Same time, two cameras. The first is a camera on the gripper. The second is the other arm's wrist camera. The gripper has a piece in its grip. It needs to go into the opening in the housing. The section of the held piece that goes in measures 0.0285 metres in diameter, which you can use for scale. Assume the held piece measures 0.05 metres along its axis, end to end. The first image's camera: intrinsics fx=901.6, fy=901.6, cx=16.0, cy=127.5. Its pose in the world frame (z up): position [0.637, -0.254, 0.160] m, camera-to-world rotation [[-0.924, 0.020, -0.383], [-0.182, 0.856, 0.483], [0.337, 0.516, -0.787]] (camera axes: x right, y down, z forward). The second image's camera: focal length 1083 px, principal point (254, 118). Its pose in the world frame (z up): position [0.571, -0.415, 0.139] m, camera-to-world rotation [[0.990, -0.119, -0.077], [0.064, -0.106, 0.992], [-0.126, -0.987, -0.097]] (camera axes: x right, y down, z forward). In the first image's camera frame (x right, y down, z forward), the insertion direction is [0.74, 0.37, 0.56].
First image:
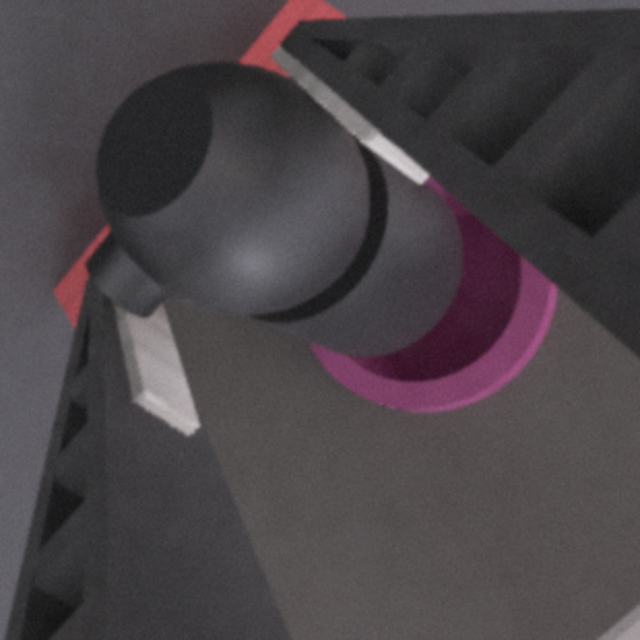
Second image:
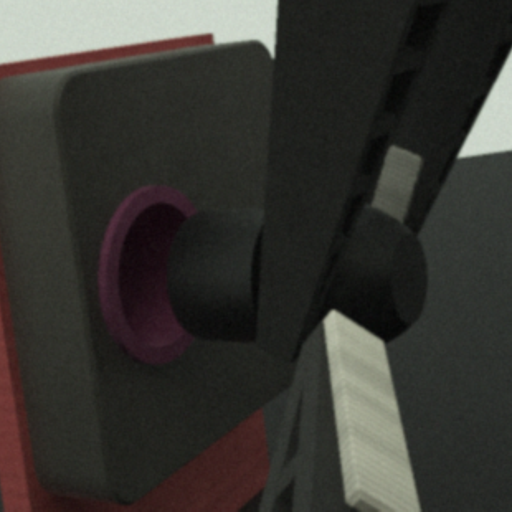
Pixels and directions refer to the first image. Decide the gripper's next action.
It's lined up and straight, so push it straight in.

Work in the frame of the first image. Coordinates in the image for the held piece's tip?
(370, 263)

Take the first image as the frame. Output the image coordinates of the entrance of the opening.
(411, 276)

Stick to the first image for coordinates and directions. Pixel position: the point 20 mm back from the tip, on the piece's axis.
(293, 221)

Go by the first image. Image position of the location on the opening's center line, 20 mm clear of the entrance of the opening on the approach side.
(341, 237)

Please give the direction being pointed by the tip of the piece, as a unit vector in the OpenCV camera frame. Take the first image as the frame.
[0.74, 0.37, 0.56]

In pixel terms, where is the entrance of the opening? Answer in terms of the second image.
(162, 273)

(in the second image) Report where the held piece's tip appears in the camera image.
(202, 274)

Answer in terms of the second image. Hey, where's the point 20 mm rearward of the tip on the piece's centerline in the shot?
(280, 275)

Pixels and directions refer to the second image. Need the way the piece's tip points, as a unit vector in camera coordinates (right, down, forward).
[-0.85, 0.06, 0.52]

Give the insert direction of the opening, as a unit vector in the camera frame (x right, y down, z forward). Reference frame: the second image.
[-0.85, 0.06, 0.52]

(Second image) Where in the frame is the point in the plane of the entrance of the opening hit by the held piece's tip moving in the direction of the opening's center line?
(166, 273)

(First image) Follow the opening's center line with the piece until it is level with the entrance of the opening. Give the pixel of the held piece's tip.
(403, 281)
